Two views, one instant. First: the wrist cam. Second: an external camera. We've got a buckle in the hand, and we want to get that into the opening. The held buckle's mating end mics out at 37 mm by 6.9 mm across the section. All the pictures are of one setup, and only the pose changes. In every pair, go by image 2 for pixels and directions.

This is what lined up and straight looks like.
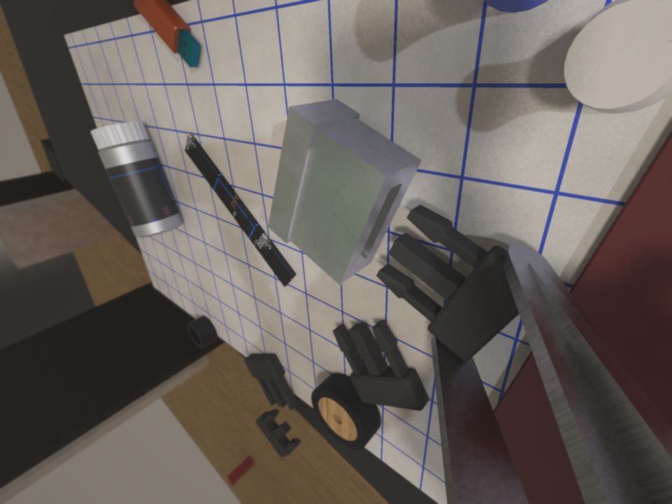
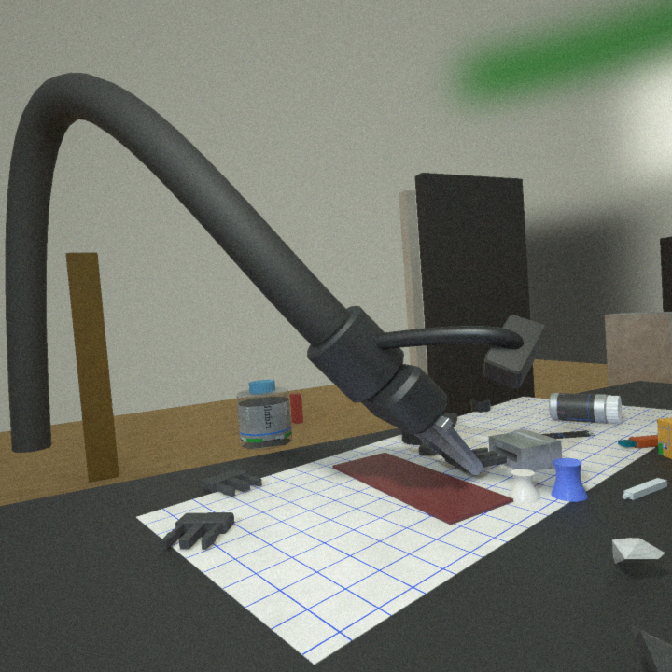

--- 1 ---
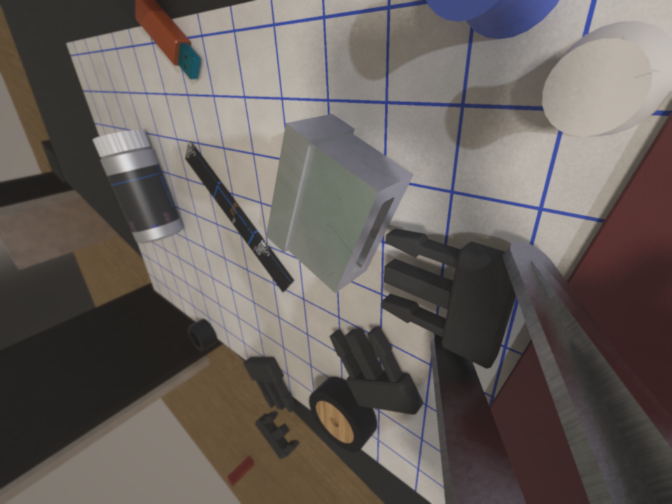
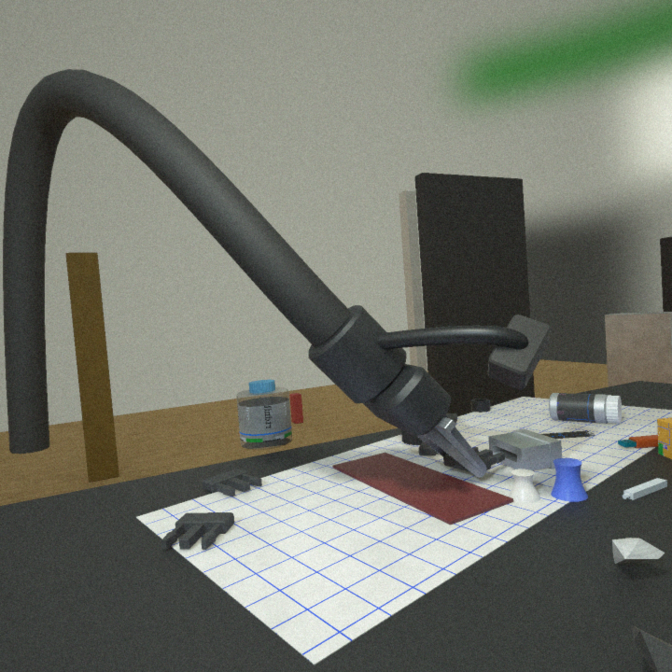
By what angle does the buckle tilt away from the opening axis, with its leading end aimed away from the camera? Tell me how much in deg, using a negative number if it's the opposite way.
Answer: 19.9
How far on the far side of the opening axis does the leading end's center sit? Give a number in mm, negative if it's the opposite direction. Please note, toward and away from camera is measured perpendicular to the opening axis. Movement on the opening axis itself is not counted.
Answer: 5.9
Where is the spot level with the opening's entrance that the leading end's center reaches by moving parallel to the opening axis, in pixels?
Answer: (500, 451)

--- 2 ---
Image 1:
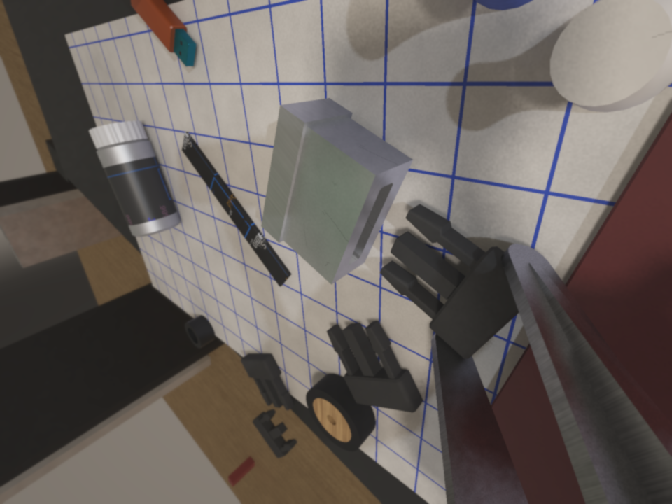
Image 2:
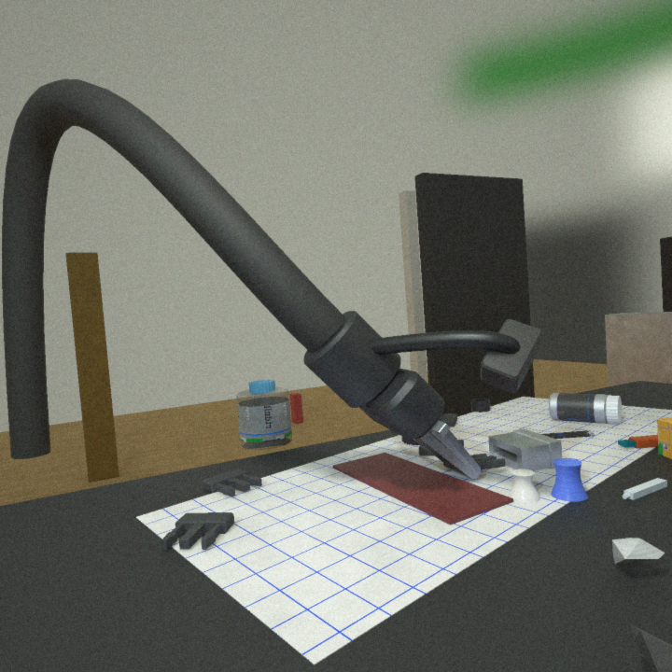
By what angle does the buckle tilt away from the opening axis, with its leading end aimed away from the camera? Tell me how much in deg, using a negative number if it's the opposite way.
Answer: 0.8
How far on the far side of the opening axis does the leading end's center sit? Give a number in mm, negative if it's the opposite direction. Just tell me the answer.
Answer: 1.3
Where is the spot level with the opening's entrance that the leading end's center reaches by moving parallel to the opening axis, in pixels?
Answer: (504, 457)

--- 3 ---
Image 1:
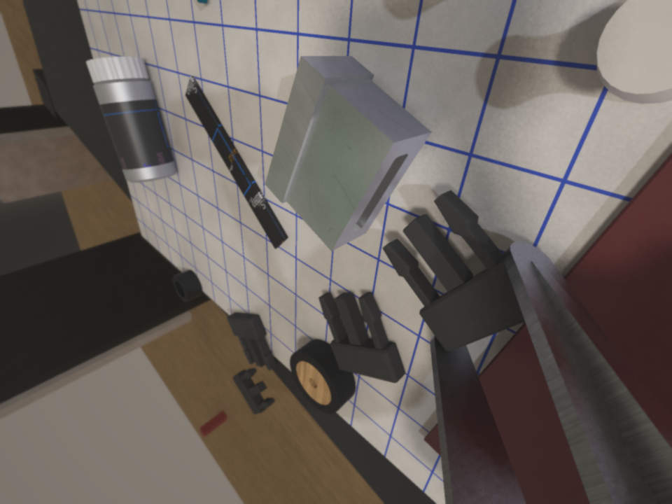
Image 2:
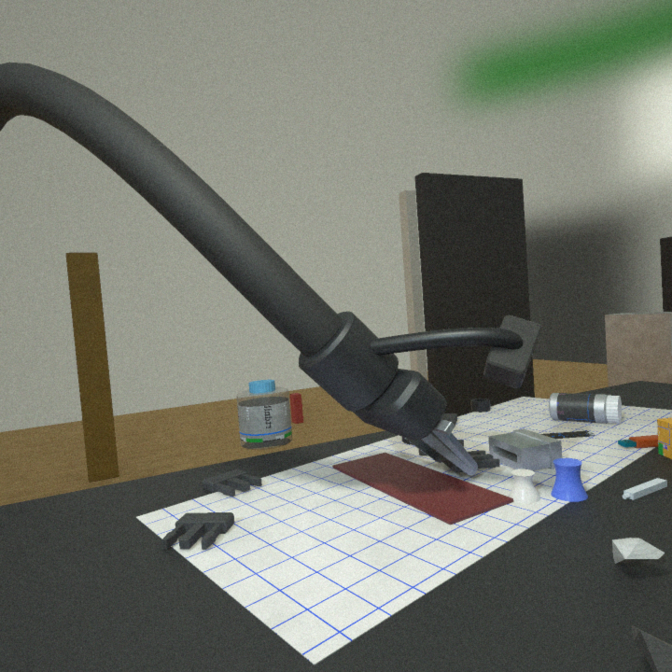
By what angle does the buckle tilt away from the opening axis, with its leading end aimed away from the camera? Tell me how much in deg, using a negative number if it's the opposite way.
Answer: -7.0
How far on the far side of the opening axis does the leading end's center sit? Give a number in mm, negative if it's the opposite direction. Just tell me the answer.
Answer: -1.8
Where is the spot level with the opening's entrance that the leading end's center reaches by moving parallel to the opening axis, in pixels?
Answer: (506, 455)

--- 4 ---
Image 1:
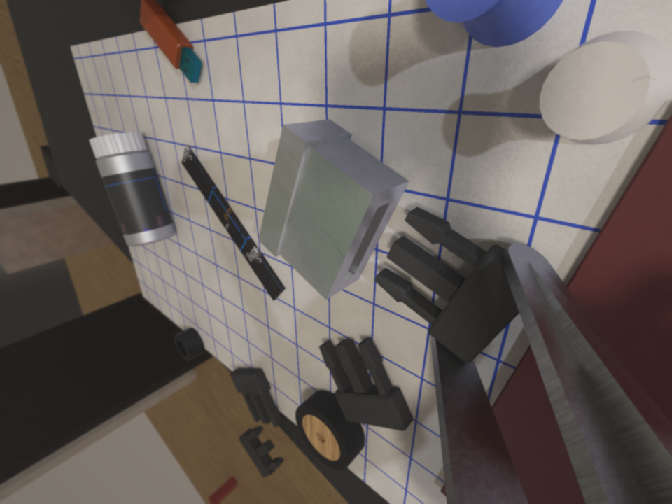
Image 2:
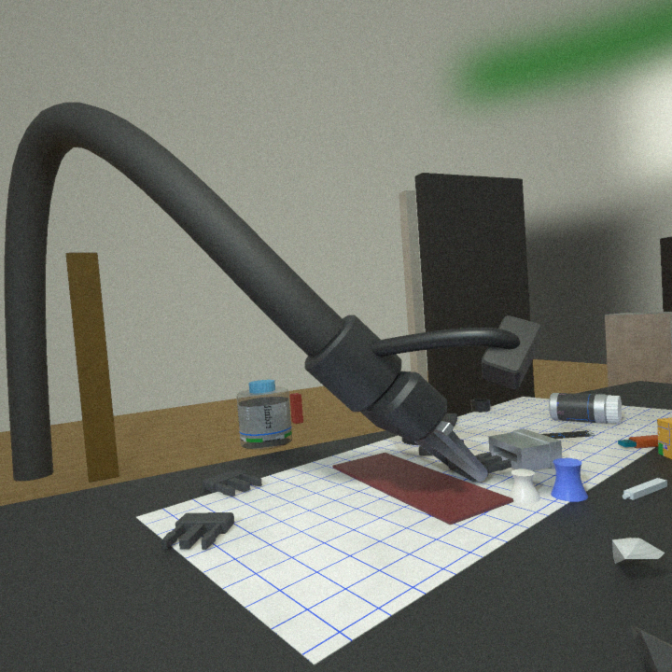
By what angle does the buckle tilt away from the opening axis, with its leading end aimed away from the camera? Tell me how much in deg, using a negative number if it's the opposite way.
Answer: 0.2
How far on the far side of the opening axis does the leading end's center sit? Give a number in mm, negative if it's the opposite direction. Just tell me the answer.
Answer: -5.1
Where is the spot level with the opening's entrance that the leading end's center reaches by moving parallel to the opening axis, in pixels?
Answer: (508, 457)
